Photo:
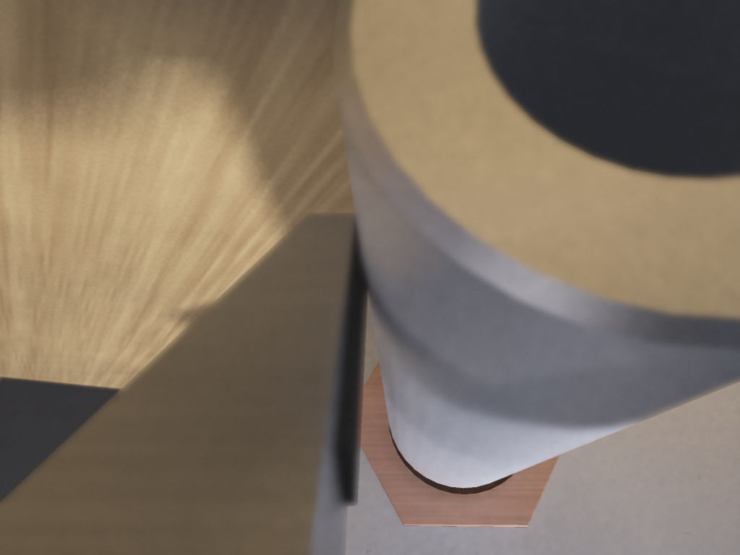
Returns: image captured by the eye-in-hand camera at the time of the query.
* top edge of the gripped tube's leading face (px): (455, 343)
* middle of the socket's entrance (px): (460, 417)
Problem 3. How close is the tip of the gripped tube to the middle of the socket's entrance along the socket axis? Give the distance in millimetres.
Can't tell exactly when looking along the axis: probably 5 to 23 mm. A look from the side would settle it.
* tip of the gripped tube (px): (459, 412)
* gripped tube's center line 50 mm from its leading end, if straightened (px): (485, 364)
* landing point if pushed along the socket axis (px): (456, 417)
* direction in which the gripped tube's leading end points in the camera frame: [0.05, 0.38, 0.92]
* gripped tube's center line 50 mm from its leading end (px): (484, 364)
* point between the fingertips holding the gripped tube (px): (531, 233)
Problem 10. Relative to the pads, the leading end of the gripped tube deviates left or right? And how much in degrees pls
right, 0.4 deg
